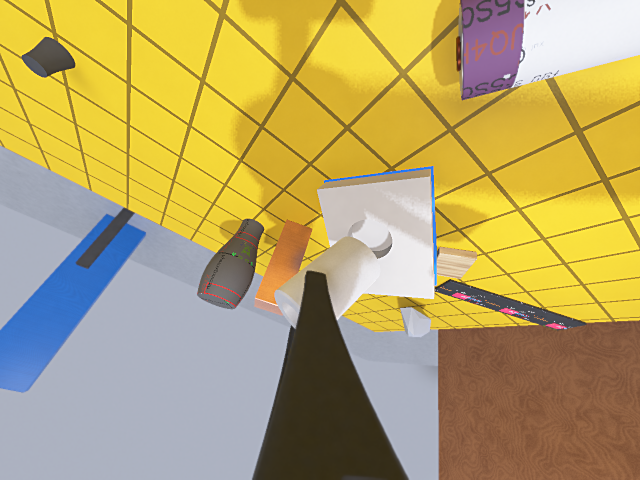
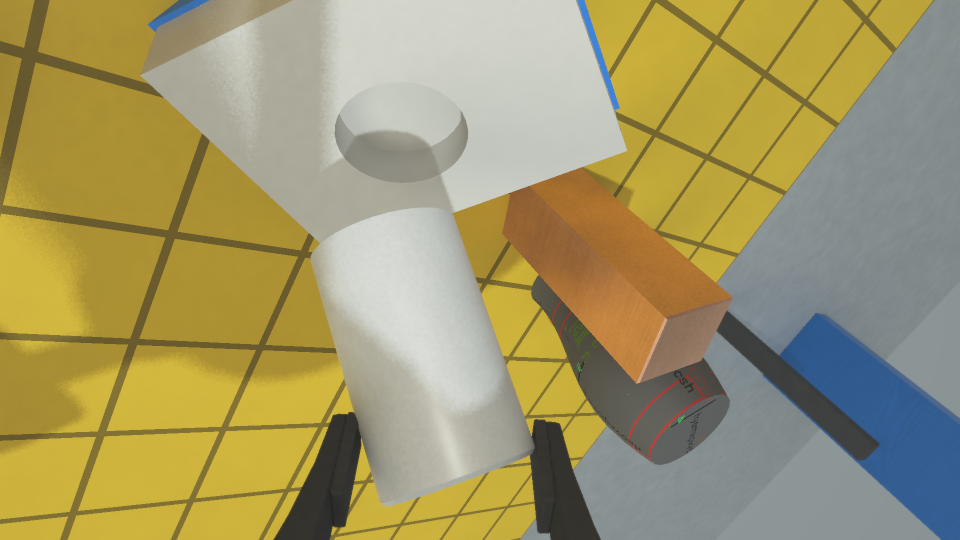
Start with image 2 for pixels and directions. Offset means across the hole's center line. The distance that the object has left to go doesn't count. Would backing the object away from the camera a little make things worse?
Yes
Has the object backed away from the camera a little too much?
Yes
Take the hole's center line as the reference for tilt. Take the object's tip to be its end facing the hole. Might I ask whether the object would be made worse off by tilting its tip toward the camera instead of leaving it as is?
Yes
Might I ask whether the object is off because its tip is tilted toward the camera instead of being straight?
Yes
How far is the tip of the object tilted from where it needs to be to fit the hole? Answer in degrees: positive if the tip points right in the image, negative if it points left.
-16°
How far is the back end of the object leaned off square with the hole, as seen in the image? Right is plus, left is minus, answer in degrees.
16°
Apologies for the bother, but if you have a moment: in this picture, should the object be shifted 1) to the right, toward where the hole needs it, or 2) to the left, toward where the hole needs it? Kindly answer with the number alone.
1
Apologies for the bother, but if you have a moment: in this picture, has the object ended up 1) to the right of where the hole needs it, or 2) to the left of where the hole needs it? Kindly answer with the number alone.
2
